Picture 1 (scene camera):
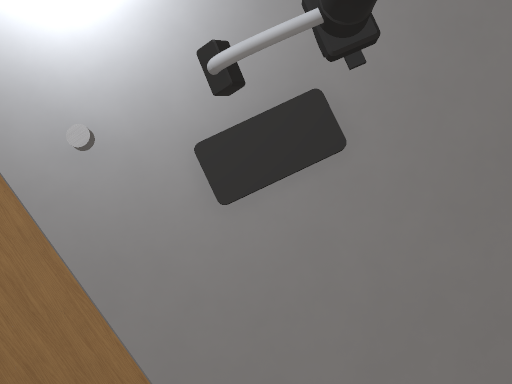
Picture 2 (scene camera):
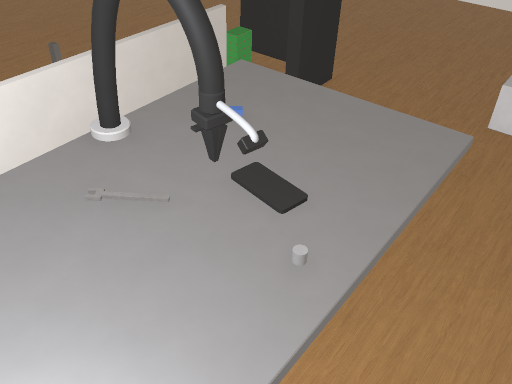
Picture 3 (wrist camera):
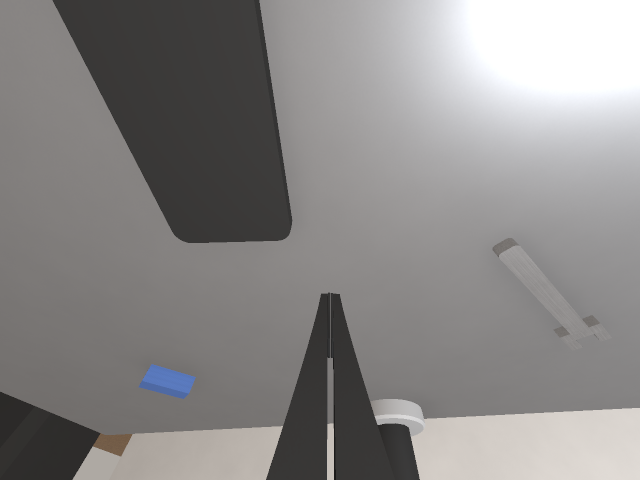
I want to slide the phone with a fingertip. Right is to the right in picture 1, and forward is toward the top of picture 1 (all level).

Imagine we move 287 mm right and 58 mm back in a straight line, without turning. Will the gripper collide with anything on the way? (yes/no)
no
